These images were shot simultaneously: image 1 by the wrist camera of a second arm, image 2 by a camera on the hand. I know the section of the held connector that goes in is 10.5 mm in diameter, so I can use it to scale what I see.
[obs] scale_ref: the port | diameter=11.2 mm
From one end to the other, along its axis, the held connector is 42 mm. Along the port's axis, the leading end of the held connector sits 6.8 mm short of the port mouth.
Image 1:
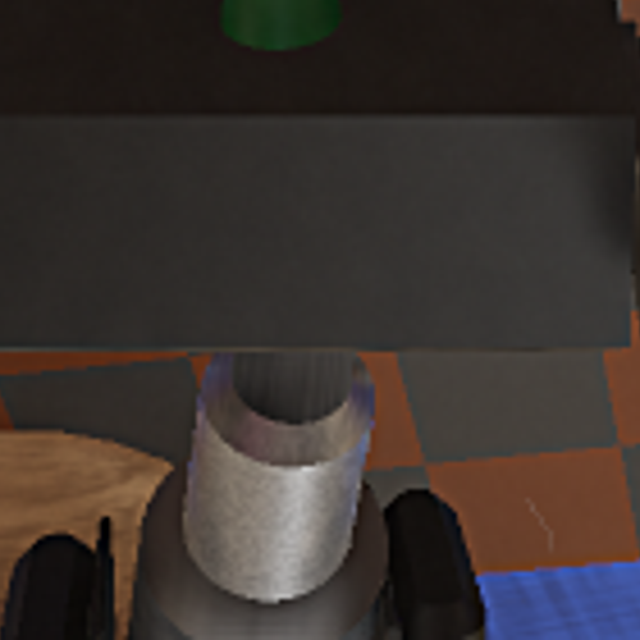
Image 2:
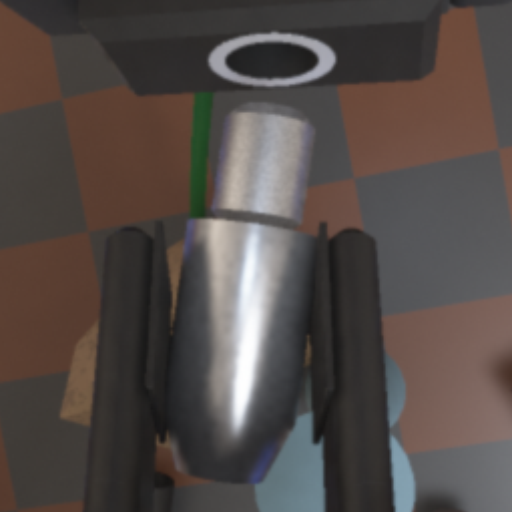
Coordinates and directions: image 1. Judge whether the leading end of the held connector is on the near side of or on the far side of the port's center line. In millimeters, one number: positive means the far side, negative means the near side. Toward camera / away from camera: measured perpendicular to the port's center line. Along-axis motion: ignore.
-1.6
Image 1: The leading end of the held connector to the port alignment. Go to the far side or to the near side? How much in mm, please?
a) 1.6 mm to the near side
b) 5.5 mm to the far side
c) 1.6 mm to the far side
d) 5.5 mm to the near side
c
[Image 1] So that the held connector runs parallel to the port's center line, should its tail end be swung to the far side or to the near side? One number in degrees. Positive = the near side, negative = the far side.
8
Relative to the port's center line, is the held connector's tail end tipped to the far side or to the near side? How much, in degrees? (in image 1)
8° to the far side
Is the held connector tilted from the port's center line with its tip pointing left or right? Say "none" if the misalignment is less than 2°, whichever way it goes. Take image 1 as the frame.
Right
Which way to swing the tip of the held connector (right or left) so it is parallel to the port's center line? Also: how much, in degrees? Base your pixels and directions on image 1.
8° left
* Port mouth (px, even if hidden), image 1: [288, 257]
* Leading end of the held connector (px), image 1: [292, 372]
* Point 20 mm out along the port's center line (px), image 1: [296, 533]
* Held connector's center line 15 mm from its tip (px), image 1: [263, 551]
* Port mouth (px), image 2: [271, 61]
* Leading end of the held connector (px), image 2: [272, 110]
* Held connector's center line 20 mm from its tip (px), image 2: [247, 282]
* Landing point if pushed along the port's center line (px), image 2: [272, 55]
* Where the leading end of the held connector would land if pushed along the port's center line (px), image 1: [289, 275]
